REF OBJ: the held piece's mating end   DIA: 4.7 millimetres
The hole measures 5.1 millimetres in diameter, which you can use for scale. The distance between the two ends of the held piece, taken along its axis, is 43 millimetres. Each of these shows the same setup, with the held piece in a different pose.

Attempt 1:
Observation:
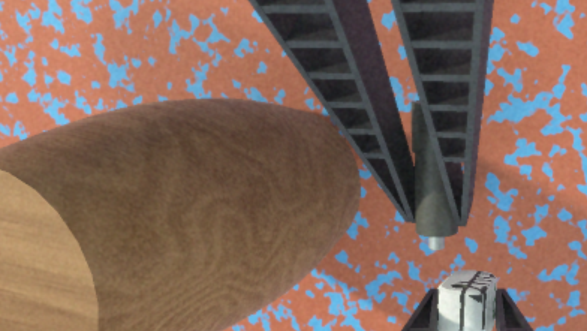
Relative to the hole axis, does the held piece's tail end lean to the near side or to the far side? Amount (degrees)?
7° to the near side

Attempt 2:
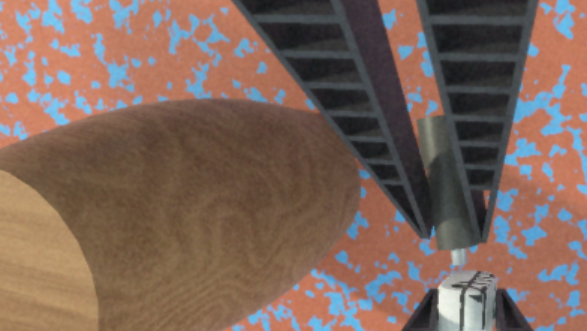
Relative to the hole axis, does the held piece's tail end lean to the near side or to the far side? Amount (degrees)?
4° to the far side

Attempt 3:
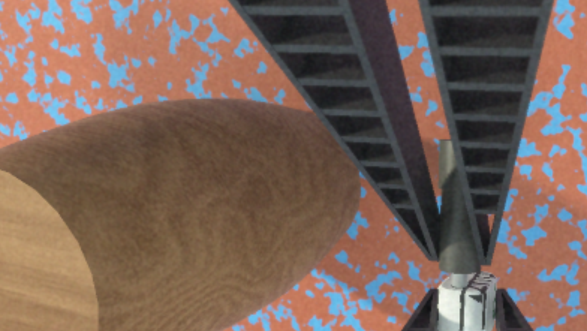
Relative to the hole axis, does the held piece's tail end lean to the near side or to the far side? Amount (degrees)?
0°

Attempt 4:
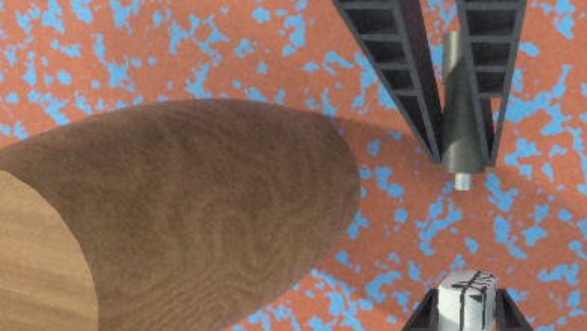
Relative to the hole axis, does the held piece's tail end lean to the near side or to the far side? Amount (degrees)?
0°

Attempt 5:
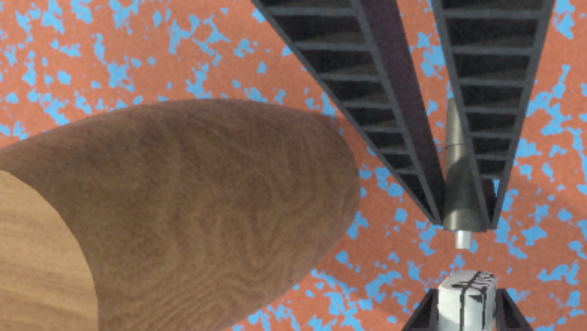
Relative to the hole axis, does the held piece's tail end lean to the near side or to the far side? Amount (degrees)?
12° to the far side

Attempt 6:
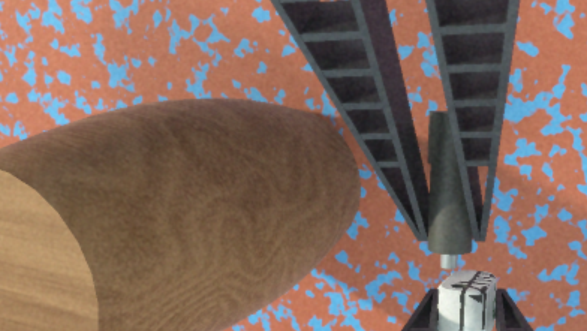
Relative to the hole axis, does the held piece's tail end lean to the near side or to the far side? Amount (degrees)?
2° to the near side

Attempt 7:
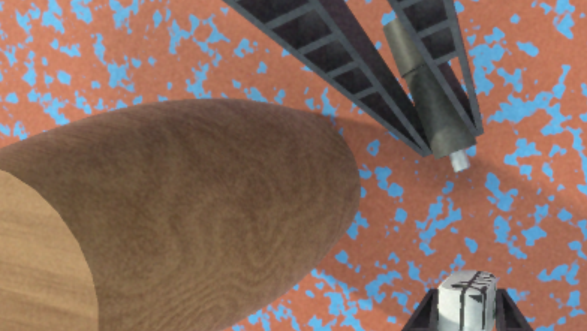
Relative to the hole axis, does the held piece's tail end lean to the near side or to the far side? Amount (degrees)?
4° to the far side
